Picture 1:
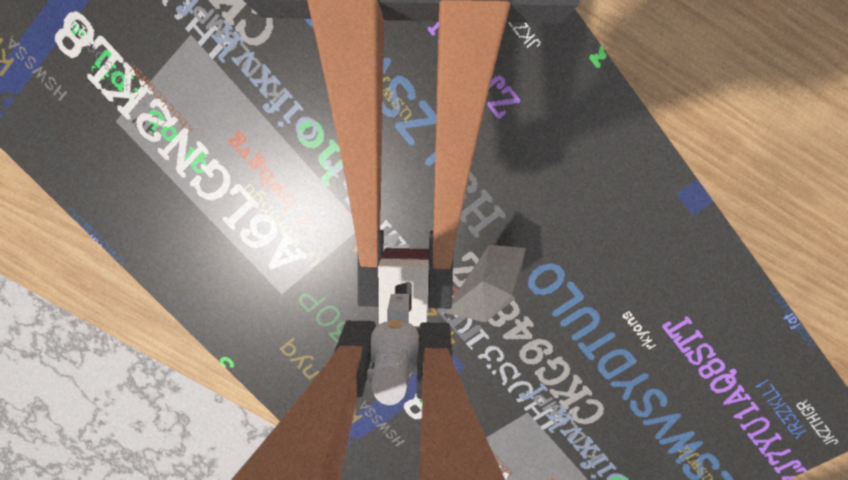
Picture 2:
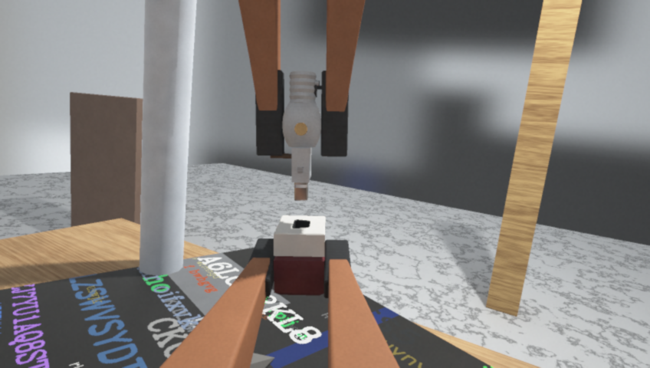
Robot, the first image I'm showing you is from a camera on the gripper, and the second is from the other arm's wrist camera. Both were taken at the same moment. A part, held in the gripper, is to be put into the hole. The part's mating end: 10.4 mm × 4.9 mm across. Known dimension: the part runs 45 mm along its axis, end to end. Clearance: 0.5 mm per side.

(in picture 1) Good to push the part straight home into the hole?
Yes. It's lined up and straight, so slide it straight in.
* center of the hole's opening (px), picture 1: (403, 297)
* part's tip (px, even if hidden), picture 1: (401, 308)
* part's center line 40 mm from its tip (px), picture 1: (390, 374)
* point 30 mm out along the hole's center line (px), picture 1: (396, 336)
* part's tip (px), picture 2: (301, 198)
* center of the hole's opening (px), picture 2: (301, 223)
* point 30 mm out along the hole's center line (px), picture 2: (302, 144)
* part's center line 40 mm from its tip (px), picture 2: (302, 88)
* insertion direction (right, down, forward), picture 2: [-0.02, 0.98, 0.18]
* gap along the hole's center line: 10.0 mm
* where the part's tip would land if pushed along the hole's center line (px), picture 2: (301, 223)
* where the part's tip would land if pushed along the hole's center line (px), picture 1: (403, 297)
